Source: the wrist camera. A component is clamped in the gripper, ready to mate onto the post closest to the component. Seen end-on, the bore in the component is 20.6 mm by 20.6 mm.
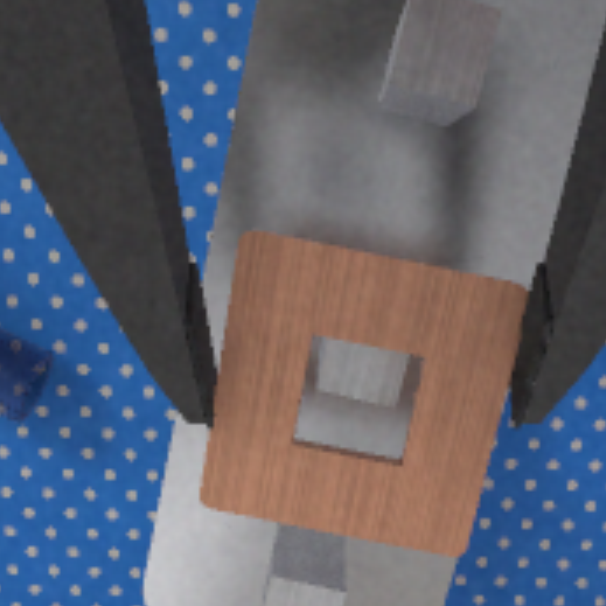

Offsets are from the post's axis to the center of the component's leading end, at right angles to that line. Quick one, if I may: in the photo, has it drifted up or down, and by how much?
Down, 5 mm

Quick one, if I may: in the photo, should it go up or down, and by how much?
Up, 5 mm

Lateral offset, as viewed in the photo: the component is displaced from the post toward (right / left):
Left

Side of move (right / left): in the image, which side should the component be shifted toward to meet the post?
Right

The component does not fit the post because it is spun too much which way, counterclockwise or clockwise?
counterclockwise

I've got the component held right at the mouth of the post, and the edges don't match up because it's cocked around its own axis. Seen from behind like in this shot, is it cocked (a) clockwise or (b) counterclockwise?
b

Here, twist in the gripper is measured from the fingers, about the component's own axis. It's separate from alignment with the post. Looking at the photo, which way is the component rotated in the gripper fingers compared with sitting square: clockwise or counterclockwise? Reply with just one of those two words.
clockwise
